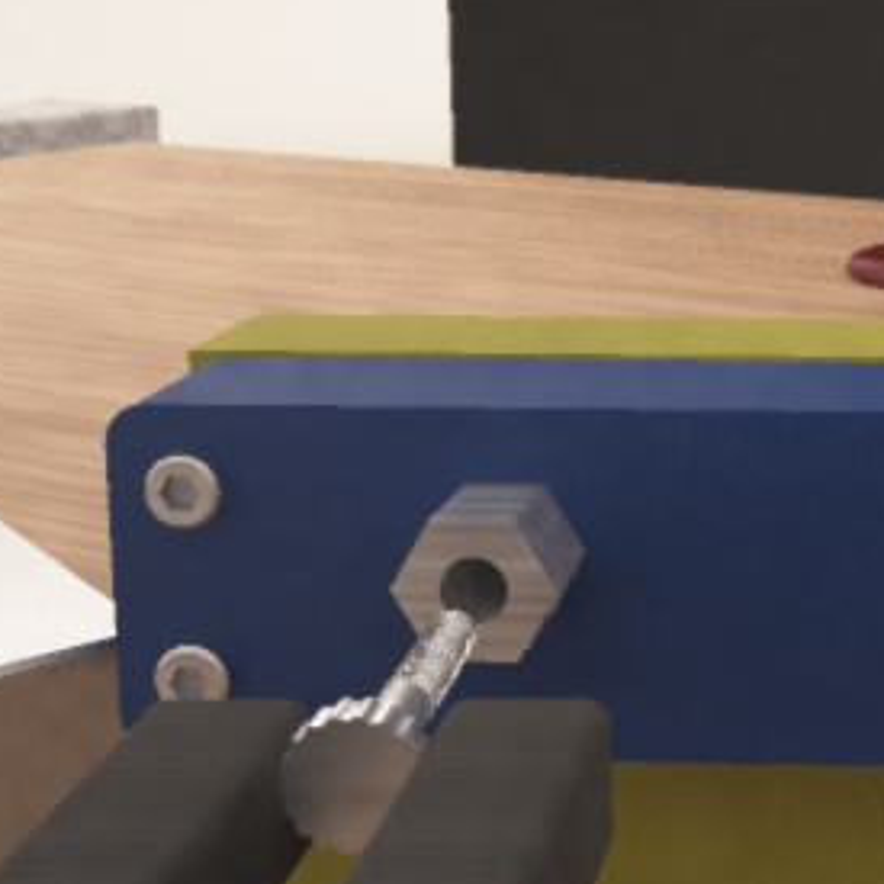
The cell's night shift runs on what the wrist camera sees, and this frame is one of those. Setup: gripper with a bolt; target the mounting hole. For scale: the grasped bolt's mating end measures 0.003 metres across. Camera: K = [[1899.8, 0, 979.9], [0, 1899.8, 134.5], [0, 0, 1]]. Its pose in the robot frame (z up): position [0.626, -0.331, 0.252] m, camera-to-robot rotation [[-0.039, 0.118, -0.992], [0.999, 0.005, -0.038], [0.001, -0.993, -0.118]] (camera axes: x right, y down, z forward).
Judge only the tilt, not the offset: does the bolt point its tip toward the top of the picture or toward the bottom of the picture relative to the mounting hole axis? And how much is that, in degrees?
2° up
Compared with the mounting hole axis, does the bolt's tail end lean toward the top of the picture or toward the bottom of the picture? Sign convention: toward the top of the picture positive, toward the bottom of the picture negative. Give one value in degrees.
-2
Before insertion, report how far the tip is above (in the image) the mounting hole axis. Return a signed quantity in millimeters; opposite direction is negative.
-0.1
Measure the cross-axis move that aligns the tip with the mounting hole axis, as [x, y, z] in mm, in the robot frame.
[0.0, -0.9, 0.1]
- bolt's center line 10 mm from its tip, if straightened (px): [392, 705]
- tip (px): [452, 633]
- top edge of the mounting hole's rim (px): [472, 557]
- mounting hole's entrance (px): [473, 590]
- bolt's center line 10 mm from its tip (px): [400, 712]
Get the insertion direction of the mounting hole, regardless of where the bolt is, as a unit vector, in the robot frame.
[-1.00, 0.00, 0.00]
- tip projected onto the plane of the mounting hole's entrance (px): [487, 592]
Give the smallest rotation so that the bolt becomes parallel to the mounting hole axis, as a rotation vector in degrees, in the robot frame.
[0, -2, -2]
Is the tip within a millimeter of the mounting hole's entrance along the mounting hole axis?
no
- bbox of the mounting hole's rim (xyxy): [439, 557, 507, 623]
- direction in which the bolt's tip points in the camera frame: [0.00, -0.15, 0.99]
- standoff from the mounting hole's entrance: 6.7 mm
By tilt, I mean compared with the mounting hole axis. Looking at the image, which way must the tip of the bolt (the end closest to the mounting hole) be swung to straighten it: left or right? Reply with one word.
right
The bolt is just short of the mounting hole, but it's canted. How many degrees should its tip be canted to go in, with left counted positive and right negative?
-2°
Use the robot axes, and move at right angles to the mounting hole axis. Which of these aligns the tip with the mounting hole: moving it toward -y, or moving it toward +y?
-y
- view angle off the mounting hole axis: 26°
